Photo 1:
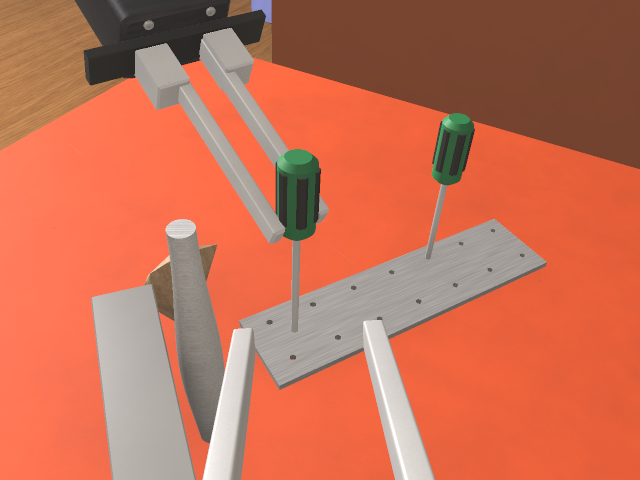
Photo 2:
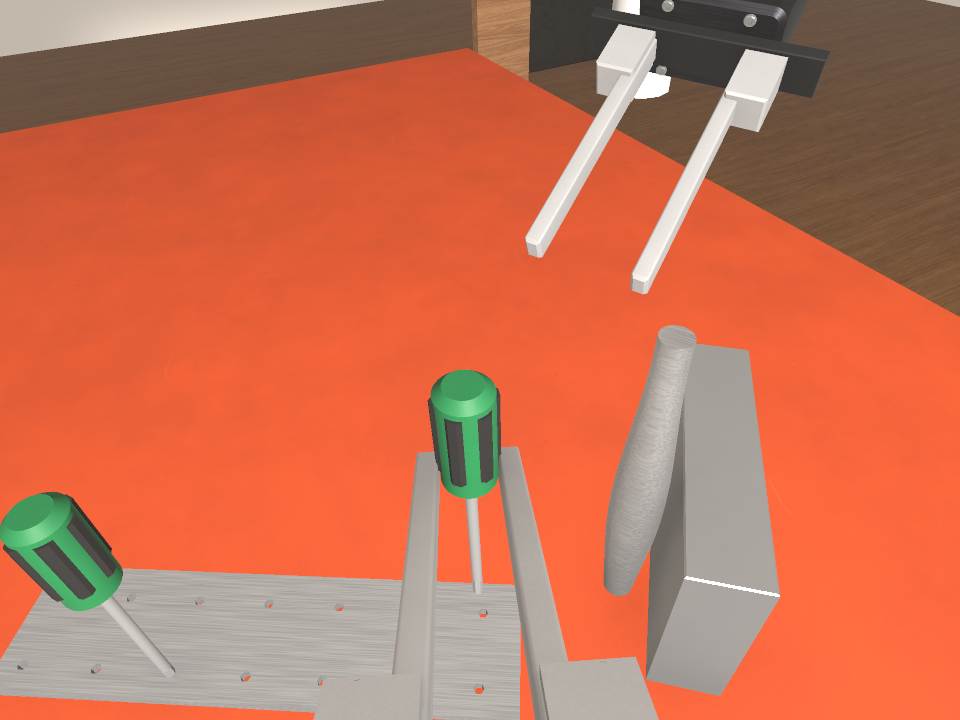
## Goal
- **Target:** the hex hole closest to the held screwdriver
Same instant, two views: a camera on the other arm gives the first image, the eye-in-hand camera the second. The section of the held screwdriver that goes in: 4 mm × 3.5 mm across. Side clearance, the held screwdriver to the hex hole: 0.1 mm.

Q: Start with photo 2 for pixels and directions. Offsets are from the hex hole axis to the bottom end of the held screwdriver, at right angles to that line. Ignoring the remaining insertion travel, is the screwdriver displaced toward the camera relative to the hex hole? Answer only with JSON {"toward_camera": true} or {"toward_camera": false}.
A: {"toward_camera": true}

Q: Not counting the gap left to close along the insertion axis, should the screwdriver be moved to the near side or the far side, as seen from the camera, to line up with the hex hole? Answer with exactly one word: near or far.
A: far

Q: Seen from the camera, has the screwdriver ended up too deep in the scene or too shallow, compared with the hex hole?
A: Too shallow

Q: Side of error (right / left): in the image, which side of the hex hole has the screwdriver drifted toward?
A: Left
